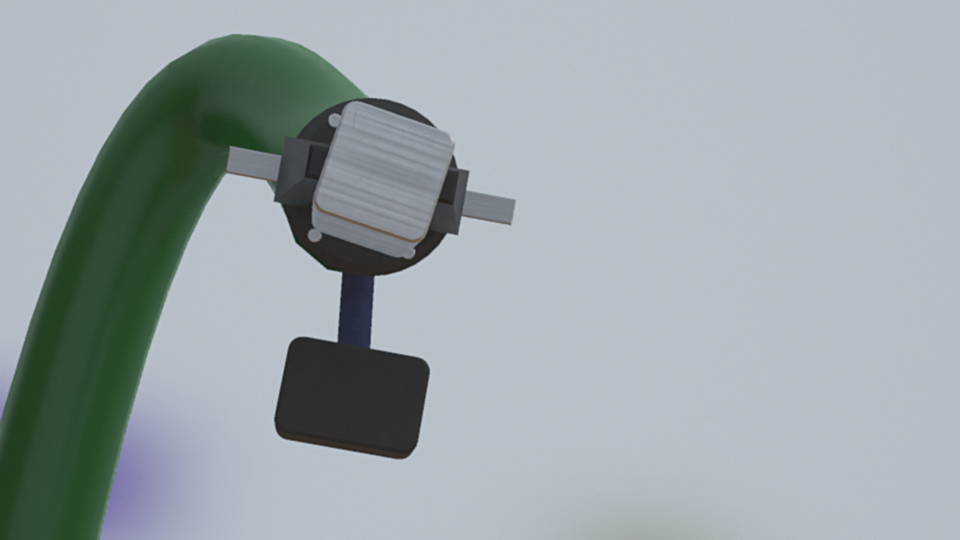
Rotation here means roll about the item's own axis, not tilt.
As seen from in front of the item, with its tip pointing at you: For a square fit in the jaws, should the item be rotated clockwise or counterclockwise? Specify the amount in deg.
counterclockwise, 9 deg
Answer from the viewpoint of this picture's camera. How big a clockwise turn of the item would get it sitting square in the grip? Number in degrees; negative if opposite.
-9
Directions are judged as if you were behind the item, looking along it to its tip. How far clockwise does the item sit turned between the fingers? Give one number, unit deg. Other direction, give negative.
-9
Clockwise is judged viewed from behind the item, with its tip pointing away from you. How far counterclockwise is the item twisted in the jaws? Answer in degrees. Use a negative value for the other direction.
9
